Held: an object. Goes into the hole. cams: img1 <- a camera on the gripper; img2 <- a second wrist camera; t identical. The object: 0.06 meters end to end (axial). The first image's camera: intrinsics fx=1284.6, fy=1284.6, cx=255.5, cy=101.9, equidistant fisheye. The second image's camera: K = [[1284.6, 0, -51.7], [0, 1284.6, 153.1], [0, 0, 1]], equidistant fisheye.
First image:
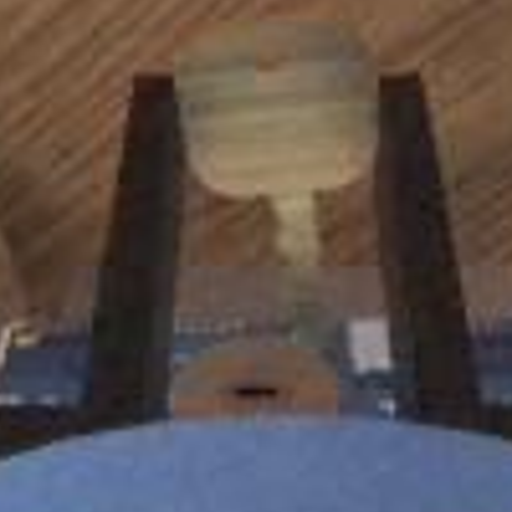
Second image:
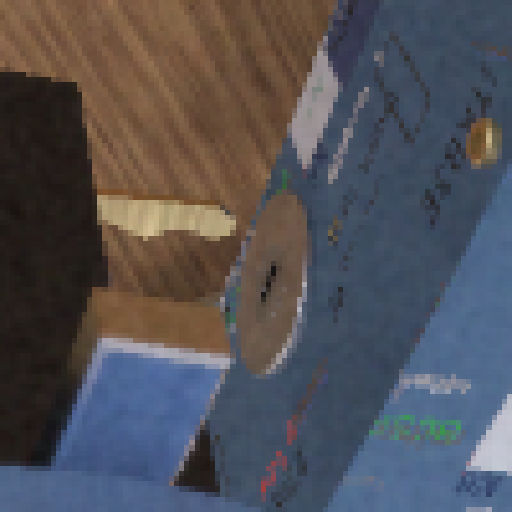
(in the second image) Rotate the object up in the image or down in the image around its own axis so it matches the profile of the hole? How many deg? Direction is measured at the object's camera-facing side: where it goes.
Can't tell exactly from this view: somewhere between 21 degrees up and 17 degrees down. A closer look or another angle would help.
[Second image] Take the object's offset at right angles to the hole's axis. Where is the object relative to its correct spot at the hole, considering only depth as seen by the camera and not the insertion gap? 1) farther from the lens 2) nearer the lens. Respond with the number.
2
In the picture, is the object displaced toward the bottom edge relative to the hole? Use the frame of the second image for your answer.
No
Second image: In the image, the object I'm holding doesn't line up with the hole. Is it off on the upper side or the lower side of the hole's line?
upper
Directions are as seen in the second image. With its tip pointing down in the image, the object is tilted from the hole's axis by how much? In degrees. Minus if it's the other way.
-4
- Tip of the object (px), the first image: (311, 350)
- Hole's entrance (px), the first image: (256, 391)
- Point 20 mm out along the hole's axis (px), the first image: (251, 300)
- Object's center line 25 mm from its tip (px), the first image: (294, 226)
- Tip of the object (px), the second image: (233, 224)
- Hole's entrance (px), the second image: (269, 282)
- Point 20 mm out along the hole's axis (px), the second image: (144, 262)
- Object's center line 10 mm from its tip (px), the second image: (167, 217)
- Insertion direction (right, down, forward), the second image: [0.98, 0.17, 0.09]
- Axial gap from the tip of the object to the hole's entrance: 9.0 mm
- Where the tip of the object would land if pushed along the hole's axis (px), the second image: (289, 234)
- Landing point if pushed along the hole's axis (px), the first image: (311, 390)
